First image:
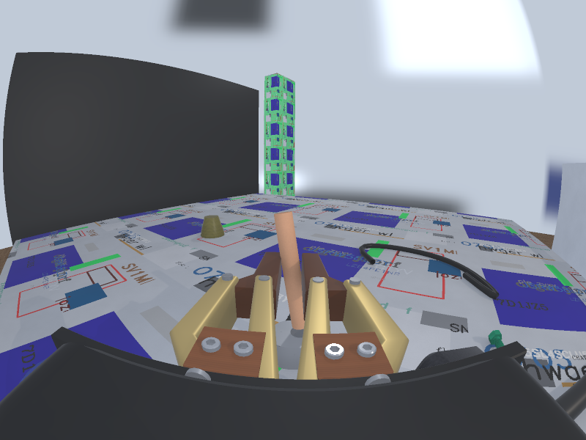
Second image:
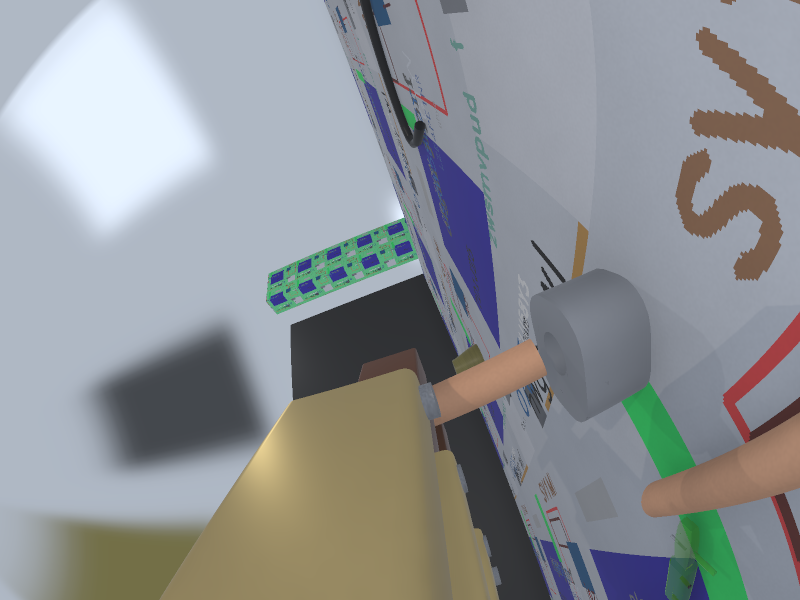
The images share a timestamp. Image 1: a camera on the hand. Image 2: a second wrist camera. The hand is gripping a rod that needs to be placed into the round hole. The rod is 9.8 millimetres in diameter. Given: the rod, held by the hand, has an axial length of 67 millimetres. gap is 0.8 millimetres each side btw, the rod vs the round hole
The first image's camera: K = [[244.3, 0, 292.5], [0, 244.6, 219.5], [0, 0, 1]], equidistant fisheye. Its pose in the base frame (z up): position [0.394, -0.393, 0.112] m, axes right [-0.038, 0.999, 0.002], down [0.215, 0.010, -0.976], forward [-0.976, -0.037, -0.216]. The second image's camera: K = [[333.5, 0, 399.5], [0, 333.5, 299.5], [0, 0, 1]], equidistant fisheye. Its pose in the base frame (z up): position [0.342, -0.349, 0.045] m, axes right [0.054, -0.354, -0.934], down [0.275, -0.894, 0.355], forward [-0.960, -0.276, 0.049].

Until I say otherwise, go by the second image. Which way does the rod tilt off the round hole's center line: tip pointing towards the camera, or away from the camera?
Towards

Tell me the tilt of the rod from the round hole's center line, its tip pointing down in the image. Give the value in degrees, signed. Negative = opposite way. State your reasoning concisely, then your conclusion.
Tip at [538, 356]
20 mm back along its center line: [464, 392]
If it were straight, that would be at [461, 388]
The difference has a component of 5.0 px down in the image
At about 4.11 px/mm, that's 5.0 / 4.11 = 1.2 mm
Its back end leans asin(1.2 / 20) = 3° that way, so its tip points up in the image
=> -3

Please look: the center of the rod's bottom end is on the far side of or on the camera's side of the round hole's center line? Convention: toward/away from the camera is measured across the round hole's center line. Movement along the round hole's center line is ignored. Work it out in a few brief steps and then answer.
The second image: tip at [538, 356], round hole at [554, 353]
The first image: tip at [300, 325], round hole at [300, 331]
Let g be the gap along the axis, d the offset away from the second image's camera, and s the offset downward in the second image
s ≈ -1.0 mm
In the second image it looks 4.0 mm out along the axis: 0.95 g + 0.32 d = 4.0
In the first image it looks 0.1 mm across the axis (right is positive): -0.56 d - 0.83 s = 0.1
Solving: g = 3.8 mm, d = 1.3 mm
=> Far side
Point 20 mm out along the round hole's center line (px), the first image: [300, 304]
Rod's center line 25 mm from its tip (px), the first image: [294, 287]
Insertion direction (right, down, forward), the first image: [0.00, 0.98, 0.22]
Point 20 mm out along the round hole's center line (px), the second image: [478, 386]
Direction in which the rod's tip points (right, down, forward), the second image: [0.87, -0.45, -0.20]
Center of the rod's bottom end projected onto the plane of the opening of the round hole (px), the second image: [551, 350]
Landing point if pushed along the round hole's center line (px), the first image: [300, 330]

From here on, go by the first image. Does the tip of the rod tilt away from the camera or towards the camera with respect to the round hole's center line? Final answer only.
Towards

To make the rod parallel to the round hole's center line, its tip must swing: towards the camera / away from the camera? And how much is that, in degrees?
7° away

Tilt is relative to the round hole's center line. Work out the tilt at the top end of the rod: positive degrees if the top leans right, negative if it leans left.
-9°
